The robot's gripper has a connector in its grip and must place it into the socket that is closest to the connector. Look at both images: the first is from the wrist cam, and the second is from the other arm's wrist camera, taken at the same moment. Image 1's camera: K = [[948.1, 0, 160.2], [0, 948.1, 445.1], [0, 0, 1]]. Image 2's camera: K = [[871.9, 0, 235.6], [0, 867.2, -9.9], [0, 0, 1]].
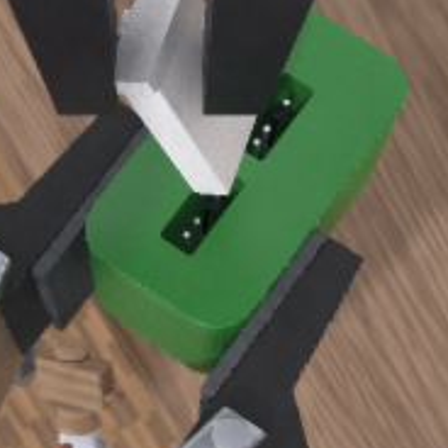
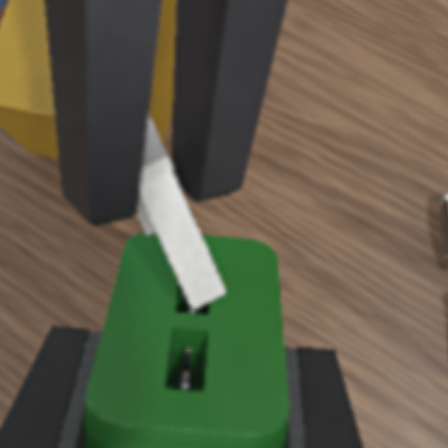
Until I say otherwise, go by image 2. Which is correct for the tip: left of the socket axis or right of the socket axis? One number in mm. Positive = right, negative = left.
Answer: 0.6

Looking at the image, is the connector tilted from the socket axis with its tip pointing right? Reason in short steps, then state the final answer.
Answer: Tip at (199, 275)
20 mm back along its center line: (146, 160)
If it were straight, that would be at (210, 142)
The difference has a component of 62.0 px left
At about 7.51 px/mm, that's 62.0 / 7.51 = 8.3 mm
Its rear end leans asin(8.3 / 20) = 25° that way, so its tip points right
So: yes

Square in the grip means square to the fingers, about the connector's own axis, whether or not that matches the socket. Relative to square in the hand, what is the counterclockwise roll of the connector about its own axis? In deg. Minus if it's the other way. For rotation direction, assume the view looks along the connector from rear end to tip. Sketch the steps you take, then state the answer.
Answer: Across its tip, its midline runs from (182, 283) to (215, 267)
Square in the fingers, that would run from (185, 286) to (212, 264)
So it's rolled about 21° clockwise
So: -21

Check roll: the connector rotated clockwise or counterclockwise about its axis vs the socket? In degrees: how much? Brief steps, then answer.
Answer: Across its tip, its midline runs from (182, 283) to (215, 267)
Matched to the socket, that would run from (182, 279) to (215, 270)
So it's rolled about 16° counterclockwise
So: counterclockwise, 16°

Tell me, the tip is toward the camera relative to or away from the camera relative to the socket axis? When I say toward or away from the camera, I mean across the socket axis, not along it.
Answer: away

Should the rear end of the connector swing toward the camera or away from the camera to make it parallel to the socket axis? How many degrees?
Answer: away, 9°

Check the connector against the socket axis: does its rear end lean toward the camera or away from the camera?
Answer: toward

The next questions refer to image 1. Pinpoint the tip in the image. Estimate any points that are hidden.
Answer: (227, 149)

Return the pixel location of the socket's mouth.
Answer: (202, 208)

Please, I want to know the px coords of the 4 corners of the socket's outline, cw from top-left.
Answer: (214, 161), (246, 182), (190, 257), (158, 235)

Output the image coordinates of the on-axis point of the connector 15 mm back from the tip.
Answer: (179, 72)

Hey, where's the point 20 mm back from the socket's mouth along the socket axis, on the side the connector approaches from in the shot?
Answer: (210, 129)

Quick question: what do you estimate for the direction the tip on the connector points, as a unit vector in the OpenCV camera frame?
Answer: [0.42, 0.31, 0.85]

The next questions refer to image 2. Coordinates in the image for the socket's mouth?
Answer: (187, 358)

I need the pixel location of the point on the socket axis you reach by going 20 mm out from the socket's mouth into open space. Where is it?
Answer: (199, 227)

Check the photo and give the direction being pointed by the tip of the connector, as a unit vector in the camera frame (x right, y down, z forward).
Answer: [0.33, 0.88, 0.35]

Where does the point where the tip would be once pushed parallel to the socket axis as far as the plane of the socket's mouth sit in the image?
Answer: (193, 340)

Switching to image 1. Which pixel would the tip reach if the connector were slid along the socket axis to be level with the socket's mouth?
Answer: (222, 189)

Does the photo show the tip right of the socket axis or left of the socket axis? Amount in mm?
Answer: right, 2.4 mm

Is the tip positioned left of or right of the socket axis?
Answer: right
